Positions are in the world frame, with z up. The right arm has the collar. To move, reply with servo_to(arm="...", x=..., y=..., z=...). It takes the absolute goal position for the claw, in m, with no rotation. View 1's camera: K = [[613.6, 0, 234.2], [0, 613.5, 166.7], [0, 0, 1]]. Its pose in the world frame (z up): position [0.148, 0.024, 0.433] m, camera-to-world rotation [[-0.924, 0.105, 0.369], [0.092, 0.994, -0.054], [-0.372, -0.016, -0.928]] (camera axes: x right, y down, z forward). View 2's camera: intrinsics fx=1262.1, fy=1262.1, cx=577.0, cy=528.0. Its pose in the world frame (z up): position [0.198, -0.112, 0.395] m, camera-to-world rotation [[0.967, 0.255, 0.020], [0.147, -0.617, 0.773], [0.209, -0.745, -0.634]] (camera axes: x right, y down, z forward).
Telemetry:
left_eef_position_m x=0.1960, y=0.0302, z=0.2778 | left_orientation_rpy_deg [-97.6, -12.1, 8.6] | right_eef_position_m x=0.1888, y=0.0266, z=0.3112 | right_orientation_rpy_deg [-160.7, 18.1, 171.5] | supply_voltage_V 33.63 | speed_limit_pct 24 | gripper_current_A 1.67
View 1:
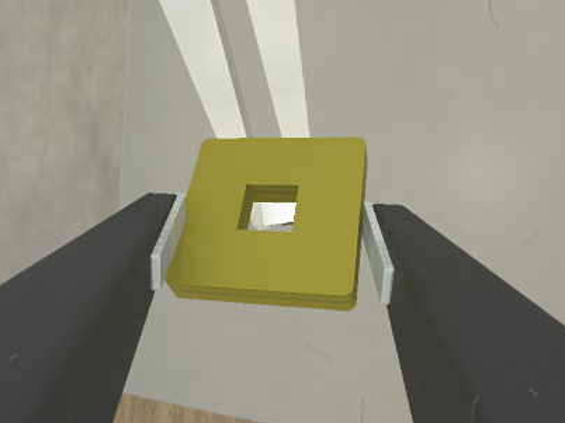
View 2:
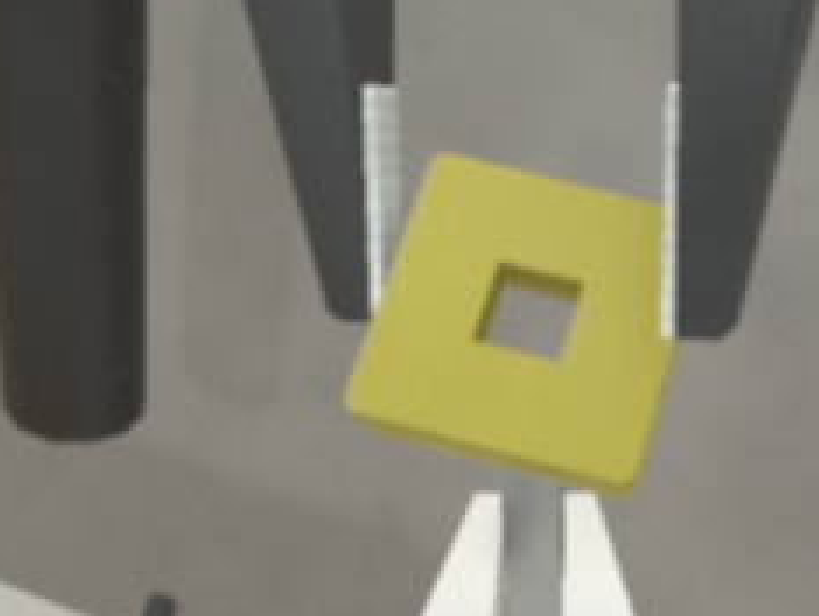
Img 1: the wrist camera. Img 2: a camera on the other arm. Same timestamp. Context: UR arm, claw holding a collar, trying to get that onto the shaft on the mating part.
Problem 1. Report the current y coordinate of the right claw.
0.0266 m

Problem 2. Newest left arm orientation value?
[-97.6, -12.1, 8.6]

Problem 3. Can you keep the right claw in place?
servo_to(arm="right", x=0.1888, y=0.0266, z=0.3112)
